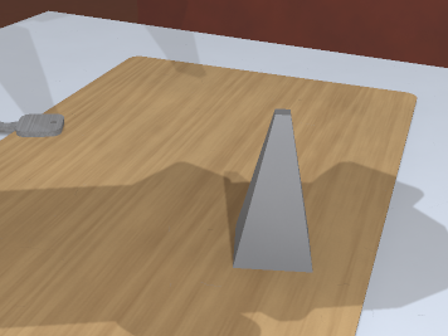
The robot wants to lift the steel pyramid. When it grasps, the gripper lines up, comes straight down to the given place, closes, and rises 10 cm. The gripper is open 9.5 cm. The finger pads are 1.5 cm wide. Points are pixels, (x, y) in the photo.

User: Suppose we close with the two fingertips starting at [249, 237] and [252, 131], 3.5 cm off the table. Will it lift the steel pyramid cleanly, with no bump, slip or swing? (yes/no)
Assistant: yes
